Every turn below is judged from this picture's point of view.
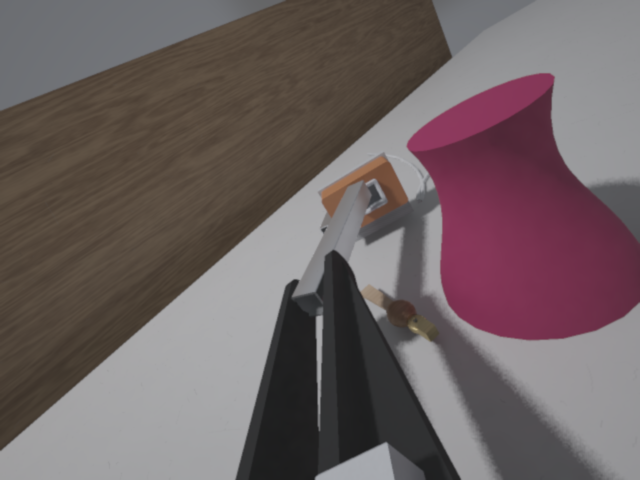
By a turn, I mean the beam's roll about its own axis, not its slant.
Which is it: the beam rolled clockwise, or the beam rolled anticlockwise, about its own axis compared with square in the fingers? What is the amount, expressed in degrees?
Clockwise, 11°
